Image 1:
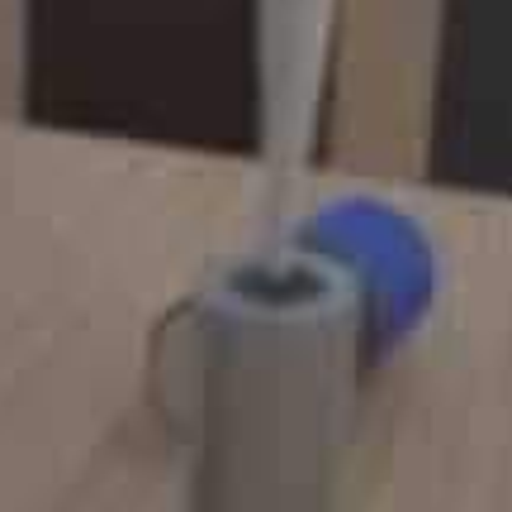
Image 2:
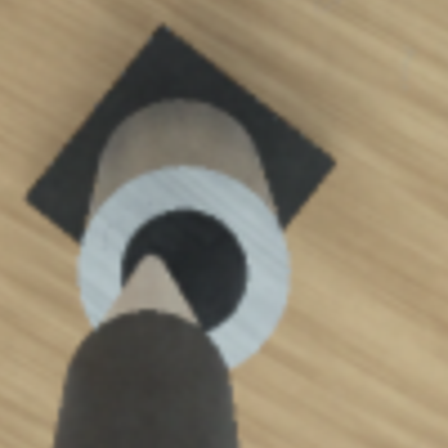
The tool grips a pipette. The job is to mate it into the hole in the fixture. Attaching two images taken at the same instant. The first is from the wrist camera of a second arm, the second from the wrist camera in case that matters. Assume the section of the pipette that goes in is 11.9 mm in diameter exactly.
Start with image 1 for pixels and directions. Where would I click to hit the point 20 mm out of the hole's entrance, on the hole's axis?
(285, 133)
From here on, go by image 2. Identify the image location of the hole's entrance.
(184, 272)
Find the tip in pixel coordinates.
(151, 268)
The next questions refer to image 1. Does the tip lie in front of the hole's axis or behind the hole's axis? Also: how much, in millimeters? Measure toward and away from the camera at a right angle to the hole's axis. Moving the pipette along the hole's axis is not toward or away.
in front, 3 mm
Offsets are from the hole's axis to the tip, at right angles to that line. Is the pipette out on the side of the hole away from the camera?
No
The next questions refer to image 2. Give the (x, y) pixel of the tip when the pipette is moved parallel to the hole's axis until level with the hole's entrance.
(151, 263)
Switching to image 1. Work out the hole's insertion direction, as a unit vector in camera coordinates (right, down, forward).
[-0.08, 0.95, 0.30]
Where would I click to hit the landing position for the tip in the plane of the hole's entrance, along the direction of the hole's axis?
(275, 294)
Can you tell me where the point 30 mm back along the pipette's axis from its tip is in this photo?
(293, 39)
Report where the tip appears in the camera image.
(277, 273)
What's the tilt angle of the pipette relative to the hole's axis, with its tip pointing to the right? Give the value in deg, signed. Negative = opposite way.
0
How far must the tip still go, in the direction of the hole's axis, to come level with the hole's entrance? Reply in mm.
3 mm
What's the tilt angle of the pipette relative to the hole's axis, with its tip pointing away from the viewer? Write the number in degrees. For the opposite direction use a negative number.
0
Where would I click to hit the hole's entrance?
(276, 283)
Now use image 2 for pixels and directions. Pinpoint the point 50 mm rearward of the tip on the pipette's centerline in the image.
(148, 382)
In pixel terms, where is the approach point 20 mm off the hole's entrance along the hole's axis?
(185, 310)
